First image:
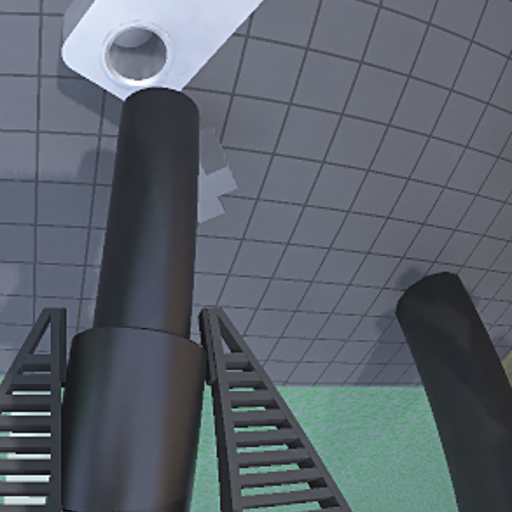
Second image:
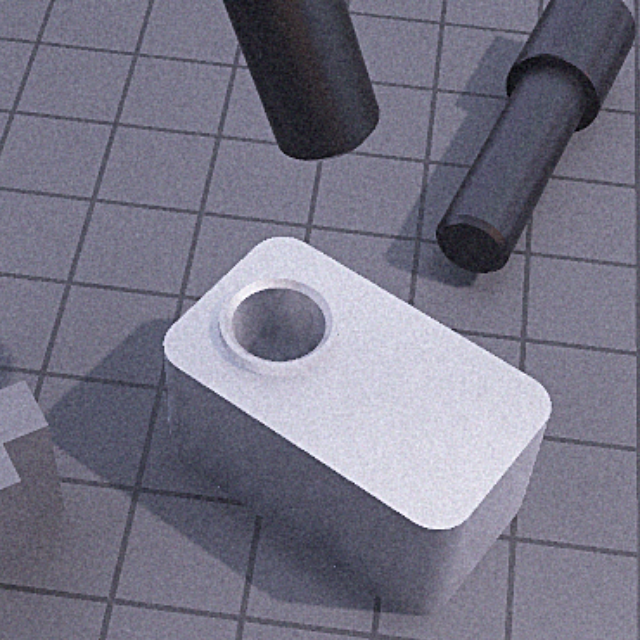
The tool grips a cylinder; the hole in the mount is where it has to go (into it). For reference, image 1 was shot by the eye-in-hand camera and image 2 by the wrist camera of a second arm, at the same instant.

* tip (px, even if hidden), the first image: (160, 109)
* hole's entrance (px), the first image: (138, 56)
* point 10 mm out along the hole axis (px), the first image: (141, 66)
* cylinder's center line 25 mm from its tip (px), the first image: (155, 181)
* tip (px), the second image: (330, 132)
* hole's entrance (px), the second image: (278, 319)
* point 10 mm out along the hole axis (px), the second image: (280, 293)
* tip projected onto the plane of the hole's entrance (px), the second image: (316, 320)
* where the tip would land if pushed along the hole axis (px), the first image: (138, 35)

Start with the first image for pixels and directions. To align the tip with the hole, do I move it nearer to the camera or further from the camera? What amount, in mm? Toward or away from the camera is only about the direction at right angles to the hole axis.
further, 8.8 mm

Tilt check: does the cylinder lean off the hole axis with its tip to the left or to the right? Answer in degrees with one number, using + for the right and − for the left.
14

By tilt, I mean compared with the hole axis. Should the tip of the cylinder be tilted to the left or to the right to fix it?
The tip should be tilted to the left.

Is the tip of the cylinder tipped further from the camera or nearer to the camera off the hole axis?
nearer

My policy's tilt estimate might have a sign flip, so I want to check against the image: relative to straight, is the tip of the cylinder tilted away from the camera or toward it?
The tip is tilted toward the camera.
